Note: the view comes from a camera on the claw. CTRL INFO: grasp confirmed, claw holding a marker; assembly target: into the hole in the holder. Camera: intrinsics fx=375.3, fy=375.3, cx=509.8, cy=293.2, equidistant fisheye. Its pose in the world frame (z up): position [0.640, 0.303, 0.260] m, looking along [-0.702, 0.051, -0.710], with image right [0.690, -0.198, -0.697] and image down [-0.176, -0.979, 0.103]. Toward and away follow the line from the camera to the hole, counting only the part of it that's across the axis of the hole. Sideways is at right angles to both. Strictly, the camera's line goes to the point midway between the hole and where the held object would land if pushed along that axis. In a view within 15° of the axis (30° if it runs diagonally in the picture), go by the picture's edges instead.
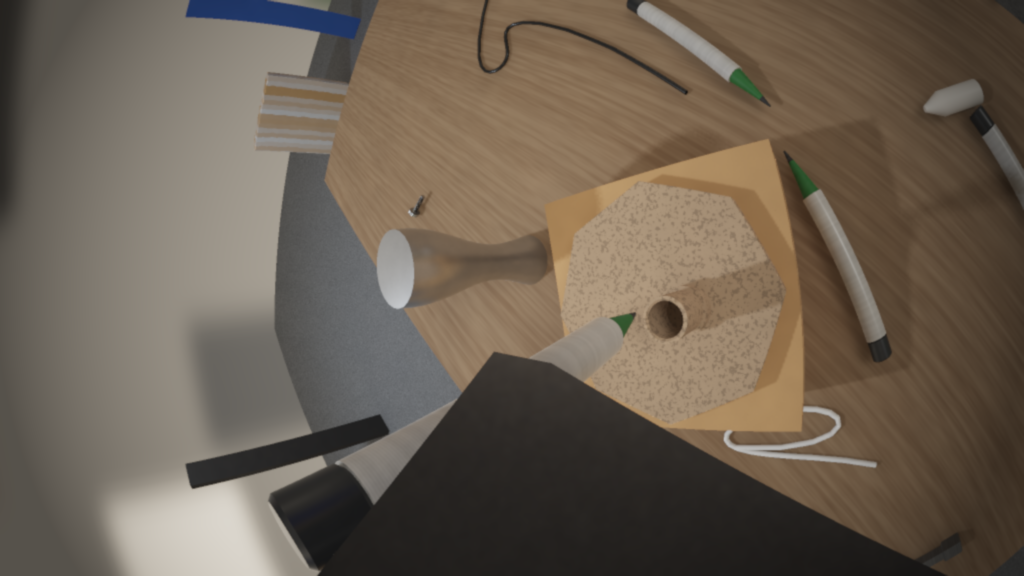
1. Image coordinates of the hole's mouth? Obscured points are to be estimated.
[664, 320]
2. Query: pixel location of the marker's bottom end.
[634, 313]
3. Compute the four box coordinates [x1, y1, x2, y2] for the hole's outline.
[647, 300, 682, 339]
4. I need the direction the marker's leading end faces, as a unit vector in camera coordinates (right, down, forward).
[0.61, -0.20, 0.77]
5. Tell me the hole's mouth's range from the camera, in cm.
16.7 cm
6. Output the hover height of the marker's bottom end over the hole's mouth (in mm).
11
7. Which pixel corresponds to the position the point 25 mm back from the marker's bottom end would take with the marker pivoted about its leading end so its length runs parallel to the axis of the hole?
[605, 323]
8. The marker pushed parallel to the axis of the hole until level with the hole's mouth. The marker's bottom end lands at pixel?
[645, 309]
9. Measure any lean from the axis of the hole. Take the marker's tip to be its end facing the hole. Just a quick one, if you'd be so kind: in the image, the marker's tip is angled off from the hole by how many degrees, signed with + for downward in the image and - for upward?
-7.6°
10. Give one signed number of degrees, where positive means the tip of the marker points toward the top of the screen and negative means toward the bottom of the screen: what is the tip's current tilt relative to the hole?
7.6
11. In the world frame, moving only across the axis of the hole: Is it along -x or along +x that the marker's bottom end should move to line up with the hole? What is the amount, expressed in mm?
8 mm +x
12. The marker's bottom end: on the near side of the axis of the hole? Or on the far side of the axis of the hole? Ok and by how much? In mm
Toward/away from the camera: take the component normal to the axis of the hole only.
7 mm to the far side
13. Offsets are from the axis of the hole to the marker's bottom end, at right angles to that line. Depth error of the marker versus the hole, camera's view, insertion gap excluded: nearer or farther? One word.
farther
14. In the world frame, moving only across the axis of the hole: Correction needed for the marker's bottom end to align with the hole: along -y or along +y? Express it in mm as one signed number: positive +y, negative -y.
-6
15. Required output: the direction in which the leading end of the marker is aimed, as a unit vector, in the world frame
[-0.09, 0.12, -0.99]
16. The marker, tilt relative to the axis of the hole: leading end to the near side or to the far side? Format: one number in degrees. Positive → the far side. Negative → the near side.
+3.5
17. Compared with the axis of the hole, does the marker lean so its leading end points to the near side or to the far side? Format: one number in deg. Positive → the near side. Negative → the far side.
-3.5
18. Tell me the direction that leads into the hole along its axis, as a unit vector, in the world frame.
[0.00, 0.00, -1.00]
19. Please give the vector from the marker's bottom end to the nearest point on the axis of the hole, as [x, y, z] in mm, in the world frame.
[8.3, -5.9, 0.0]
